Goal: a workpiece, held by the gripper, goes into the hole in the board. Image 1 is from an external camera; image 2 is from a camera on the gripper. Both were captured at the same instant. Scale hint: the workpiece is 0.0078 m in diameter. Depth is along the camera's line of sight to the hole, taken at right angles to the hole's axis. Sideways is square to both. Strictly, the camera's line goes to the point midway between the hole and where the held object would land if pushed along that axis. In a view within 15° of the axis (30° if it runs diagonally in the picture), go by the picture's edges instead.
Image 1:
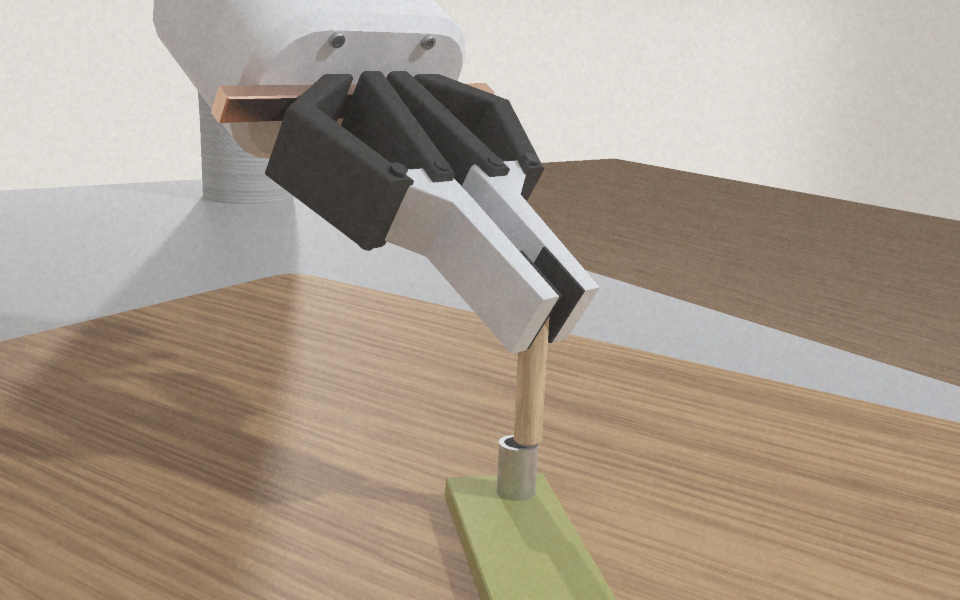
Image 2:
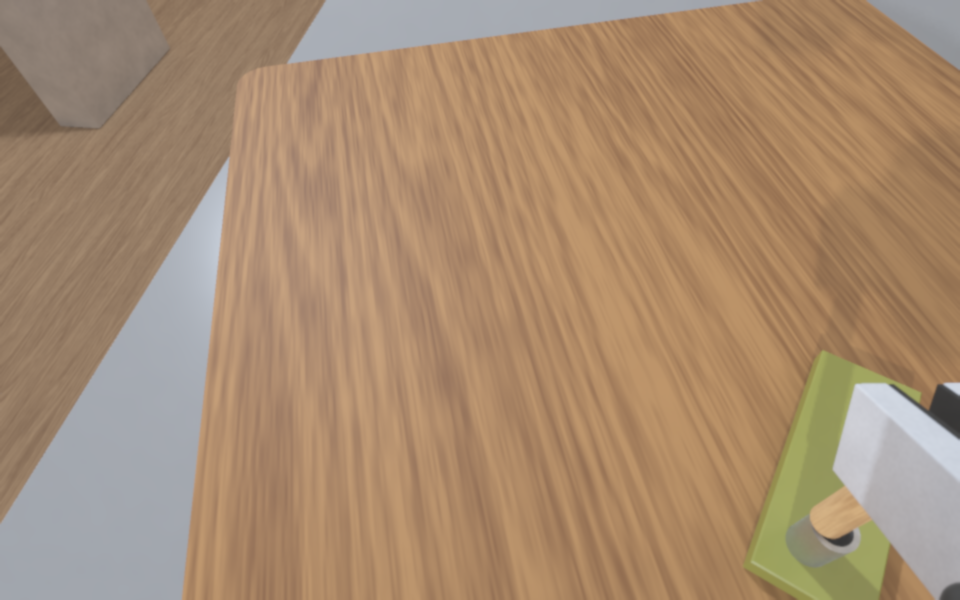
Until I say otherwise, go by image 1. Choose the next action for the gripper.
Move the workpiece 2.4 mm left. Then push it straight in.
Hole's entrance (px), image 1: (518, 442)
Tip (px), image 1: (527, 442)
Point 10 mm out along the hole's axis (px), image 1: (520, 408)
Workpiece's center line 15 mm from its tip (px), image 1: (530, 391)
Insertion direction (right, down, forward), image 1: [-0.04, 0.96, 0.26]
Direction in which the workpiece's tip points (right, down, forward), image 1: [-0.04, 0.96, 0.26]
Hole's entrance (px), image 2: (835, 529)
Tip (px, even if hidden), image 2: (825, 522)
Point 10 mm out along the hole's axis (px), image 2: (857, 516)
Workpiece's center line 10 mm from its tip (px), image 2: (846, 509)
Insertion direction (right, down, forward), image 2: [0.03, 0.60, 0.80]
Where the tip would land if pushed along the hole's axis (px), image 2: (825, 522)
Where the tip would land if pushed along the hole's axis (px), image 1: (527, 442)
